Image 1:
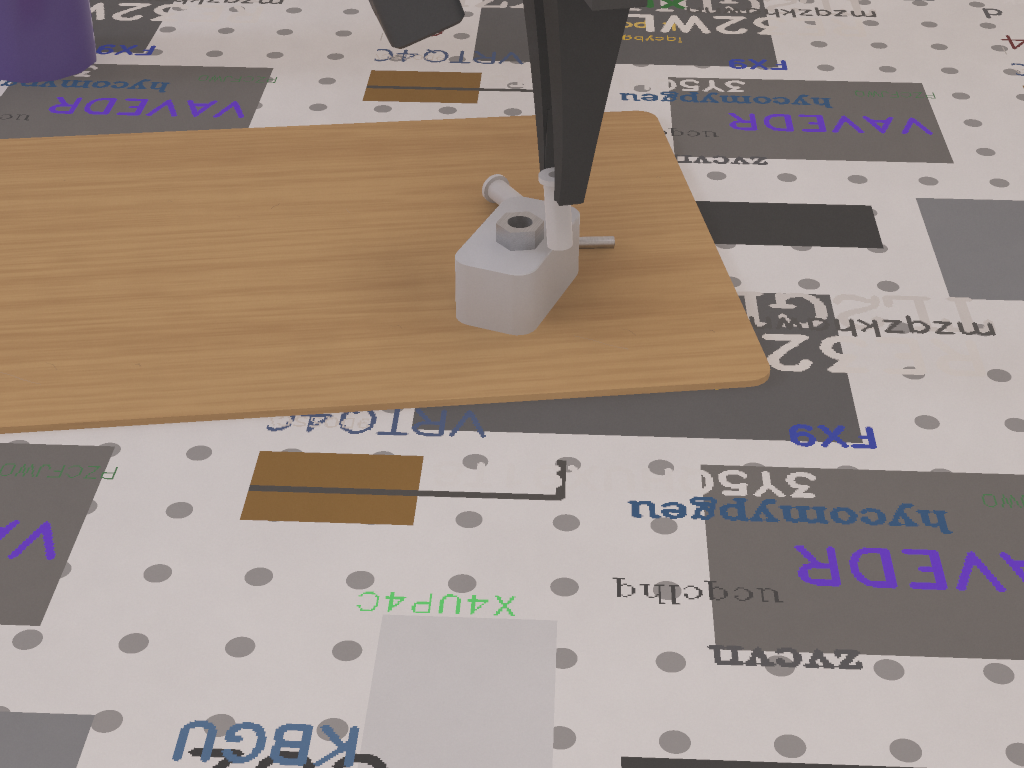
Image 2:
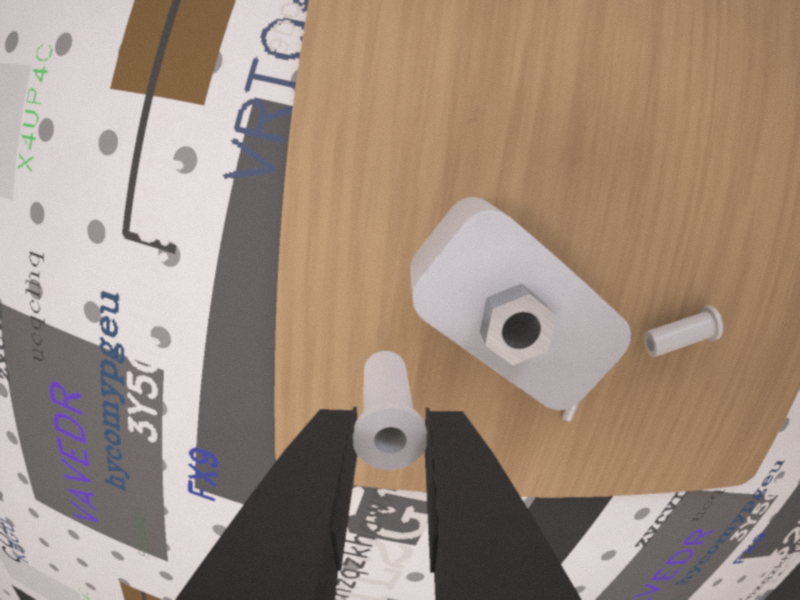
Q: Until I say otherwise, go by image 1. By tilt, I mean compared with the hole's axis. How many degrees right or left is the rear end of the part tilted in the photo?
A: 4° left.

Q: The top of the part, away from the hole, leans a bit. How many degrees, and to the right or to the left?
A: 4° to the left

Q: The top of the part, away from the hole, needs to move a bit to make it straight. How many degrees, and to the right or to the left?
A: 4° to the right

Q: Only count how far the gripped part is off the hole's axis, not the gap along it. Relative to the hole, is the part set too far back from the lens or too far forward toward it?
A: Too far forward toward the lens, 29 mm.

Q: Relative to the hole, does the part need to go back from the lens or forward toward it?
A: Back from the lens, 29 mm.

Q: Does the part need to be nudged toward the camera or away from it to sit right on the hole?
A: Away from it

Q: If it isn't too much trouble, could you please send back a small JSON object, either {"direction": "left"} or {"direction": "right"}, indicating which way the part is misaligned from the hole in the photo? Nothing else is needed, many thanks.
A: {"direction": "right"}

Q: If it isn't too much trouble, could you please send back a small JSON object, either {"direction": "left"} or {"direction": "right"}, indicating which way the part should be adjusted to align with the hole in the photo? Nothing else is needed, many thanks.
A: {"direction": "left"}

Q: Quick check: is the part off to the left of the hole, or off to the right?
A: It's off to the right.

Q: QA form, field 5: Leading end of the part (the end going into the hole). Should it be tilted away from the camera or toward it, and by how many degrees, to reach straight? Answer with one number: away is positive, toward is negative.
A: 2°
